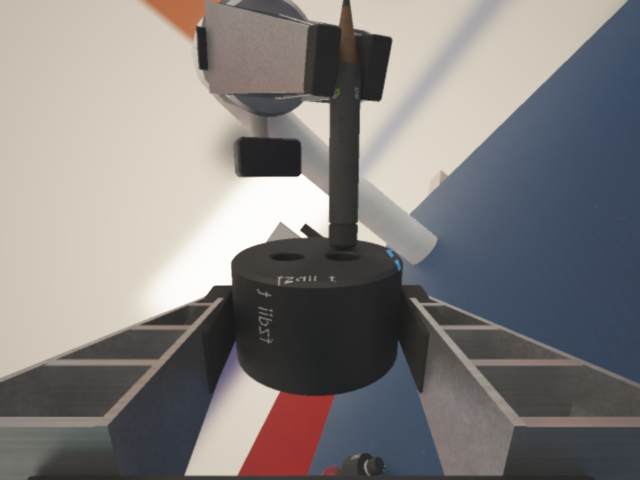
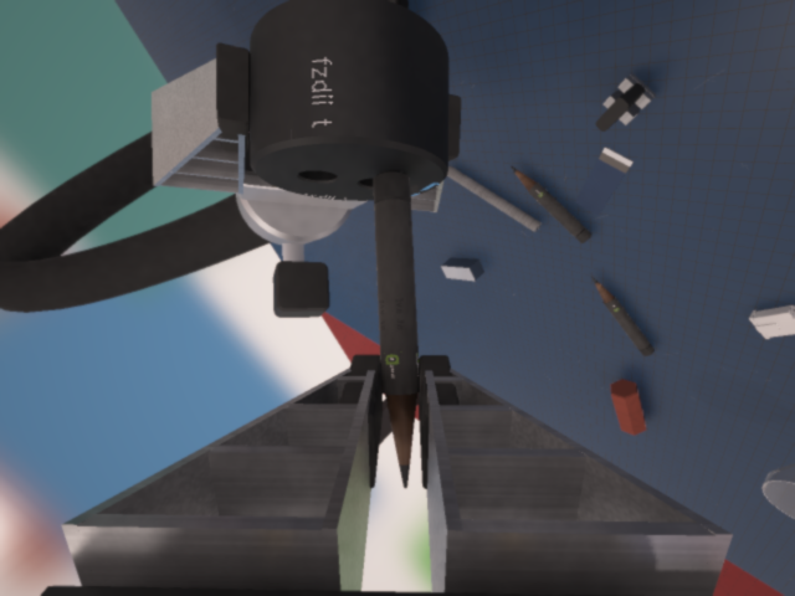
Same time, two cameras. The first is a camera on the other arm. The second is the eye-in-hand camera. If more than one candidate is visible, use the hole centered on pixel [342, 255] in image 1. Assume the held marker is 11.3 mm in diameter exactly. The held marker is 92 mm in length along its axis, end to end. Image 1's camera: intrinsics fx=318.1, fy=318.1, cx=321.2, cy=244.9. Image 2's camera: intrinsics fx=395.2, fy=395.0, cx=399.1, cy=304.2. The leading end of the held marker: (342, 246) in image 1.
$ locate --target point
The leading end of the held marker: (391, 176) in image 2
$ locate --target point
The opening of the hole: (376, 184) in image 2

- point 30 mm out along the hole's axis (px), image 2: (376, 274)
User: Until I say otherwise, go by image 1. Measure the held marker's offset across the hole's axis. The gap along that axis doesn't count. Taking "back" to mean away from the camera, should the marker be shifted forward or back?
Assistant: forward
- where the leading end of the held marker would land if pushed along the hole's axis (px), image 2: (391, 174)
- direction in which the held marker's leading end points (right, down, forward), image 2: [-0.05, -1.00, 0.09]
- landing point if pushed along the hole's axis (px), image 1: (342, 248)
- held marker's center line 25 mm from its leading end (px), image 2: (395, 257)
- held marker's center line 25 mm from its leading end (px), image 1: (343, 180)
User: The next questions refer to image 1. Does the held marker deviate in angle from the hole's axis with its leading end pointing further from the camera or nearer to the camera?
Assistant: nearer
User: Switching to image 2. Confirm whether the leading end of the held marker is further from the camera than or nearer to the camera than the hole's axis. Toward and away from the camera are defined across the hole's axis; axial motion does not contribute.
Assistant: nearer
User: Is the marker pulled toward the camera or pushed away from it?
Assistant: pulled
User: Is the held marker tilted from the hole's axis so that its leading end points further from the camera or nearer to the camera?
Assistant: further
